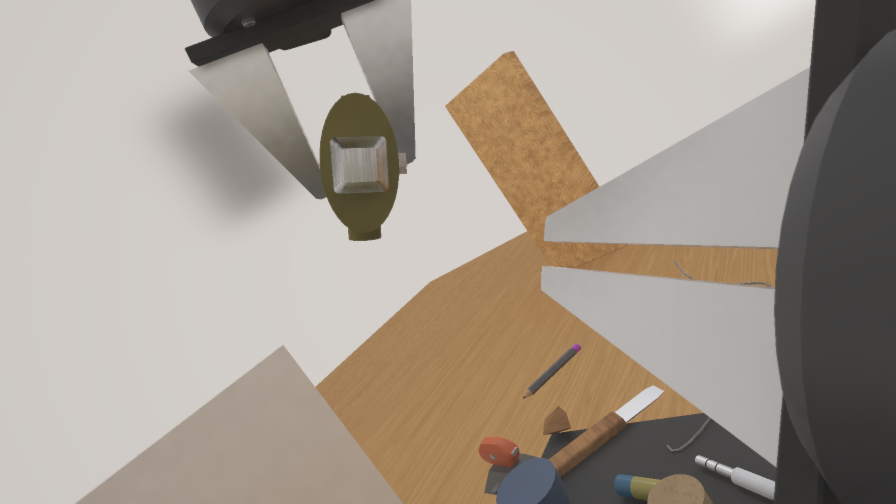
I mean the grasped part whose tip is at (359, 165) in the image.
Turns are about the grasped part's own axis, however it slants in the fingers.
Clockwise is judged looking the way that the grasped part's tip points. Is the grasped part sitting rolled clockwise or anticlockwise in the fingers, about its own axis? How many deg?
anticlockwise, 20 degrees

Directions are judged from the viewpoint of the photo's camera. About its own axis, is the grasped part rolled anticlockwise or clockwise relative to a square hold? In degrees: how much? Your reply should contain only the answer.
clockwise, 20 degrees

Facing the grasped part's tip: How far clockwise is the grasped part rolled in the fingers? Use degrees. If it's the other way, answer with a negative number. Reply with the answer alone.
20

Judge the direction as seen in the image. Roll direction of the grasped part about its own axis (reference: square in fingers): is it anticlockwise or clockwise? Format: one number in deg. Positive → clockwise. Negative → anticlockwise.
20
